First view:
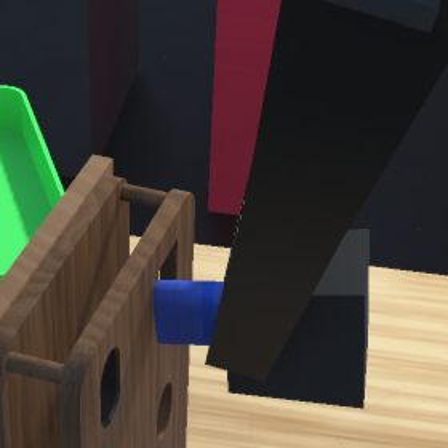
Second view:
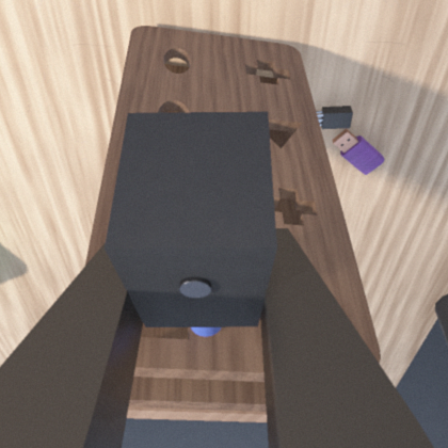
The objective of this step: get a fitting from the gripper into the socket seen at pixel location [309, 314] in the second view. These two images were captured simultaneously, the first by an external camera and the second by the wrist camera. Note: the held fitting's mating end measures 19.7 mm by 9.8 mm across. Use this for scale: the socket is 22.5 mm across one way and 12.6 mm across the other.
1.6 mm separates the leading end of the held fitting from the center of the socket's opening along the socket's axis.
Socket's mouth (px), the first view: x=110, y=387
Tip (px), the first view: x=157, y=312
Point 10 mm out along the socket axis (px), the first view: x=146, y=396
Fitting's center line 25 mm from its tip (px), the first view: x=246, y=314
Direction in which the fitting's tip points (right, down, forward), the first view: [-0.99, -0.03, 0.12]
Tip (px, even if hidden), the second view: x=206, y=308
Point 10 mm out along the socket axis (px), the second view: x=318, y=295
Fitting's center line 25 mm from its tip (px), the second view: x=202, y=262
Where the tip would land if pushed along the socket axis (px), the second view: x=206, y=311
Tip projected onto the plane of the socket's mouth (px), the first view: x=152, y=310
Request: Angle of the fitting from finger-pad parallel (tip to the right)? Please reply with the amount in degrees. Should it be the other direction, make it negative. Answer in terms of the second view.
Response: 0.0
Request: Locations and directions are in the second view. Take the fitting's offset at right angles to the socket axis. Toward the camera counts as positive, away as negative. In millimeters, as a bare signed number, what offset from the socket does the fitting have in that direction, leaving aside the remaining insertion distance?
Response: 12.4
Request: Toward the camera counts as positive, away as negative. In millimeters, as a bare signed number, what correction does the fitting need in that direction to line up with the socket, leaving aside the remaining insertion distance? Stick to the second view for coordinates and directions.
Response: -12.4
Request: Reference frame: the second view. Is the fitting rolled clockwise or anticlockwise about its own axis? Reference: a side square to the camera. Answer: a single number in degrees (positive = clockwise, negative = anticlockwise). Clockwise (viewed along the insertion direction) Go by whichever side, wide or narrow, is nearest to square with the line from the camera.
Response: 6.1
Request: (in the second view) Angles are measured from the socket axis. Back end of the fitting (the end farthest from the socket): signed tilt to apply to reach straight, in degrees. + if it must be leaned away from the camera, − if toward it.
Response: 9.2°
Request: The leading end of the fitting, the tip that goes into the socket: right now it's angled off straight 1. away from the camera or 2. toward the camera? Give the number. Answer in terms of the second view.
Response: 1
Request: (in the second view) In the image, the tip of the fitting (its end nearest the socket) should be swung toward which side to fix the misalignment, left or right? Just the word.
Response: left
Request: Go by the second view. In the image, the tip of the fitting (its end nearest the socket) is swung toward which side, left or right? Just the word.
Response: right
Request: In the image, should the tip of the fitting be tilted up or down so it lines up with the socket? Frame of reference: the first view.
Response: up
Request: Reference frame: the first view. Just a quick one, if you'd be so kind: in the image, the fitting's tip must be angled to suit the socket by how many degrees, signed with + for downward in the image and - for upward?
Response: -11.1°
